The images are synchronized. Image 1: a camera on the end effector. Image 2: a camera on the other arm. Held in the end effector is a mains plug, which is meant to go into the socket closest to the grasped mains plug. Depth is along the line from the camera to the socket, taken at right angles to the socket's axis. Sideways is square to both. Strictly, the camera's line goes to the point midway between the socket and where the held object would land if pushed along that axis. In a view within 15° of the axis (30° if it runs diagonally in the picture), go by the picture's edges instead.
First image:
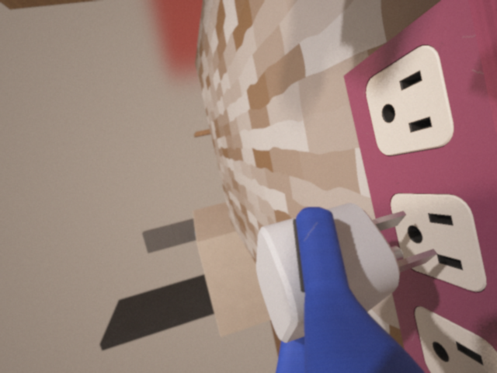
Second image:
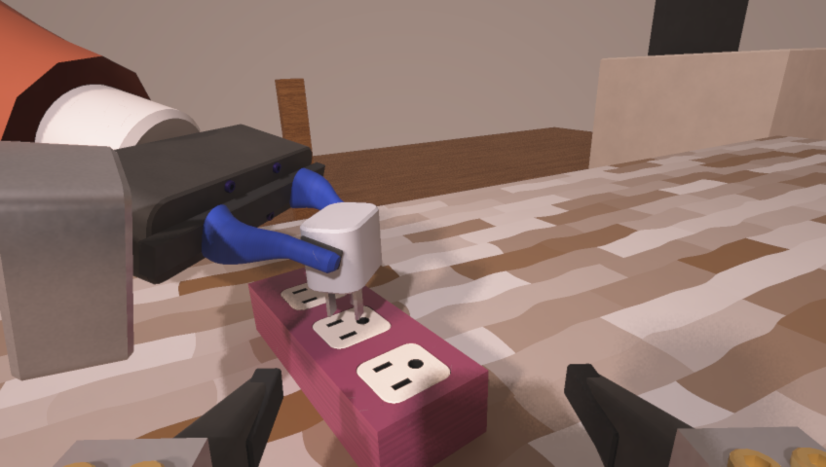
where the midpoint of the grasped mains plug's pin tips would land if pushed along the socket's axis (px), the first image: (429, 237)
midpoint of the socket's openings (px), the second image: (351, 325)
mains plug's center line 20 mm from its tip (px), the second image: (346, 268)

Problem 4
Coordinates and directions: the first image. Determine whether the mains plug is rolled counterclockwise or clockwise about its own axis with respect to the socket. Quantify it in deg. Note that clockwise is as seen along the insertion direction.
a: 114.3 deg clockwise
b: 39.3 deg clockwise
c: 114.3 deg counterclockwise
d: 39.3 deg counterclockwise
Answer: d

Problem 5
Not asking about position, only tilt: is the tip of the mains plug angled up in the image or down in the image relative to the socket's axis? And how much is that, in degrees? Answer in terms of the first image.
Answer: 0.0 deg
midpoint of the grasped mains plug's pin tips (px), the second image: (350, 309)
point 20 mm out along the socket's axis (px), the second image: (347, 285)
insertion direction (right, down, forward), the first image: [0.95, -0.23, 0.19]
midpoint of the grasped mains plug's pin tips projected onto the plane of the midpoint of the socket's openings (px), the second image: (351, 325)
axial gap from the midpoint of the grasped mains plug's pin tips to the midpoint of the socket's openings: 8.1 mm
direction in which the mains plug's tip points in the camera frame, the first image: [0.95, -0.23, 0.19]
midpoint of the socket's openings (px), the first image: (429, 237)
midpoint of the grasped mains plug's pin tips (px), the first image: (407, 244)

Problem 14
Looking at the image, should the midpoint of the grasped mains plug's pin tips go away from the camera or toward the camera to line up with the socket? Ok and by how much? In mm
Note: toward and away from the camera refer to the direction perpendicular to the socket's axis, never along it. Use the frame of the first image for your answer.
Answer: 0.1 mm toward
